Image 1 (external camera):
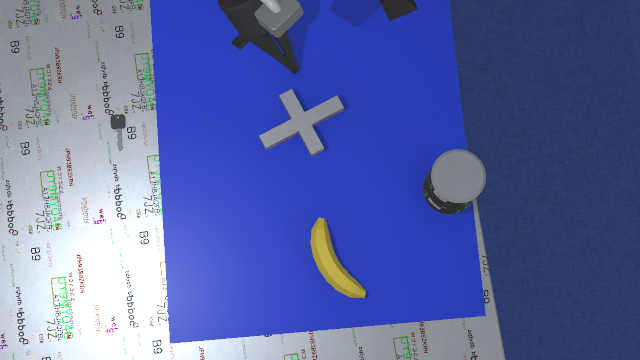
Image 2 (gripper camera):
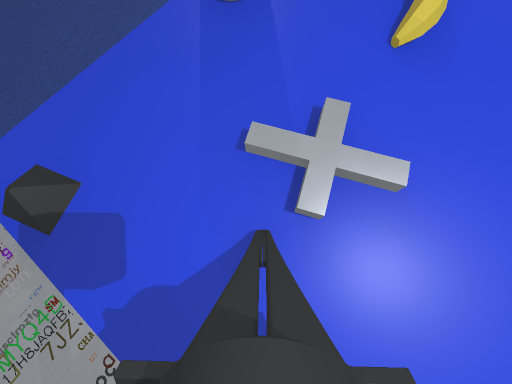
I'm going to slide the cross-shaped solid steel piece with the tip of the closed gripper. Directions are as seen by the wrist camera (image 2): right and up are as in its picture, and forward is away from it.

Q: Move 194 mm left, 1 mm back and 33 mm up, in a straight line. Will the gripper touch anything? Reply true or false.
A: true
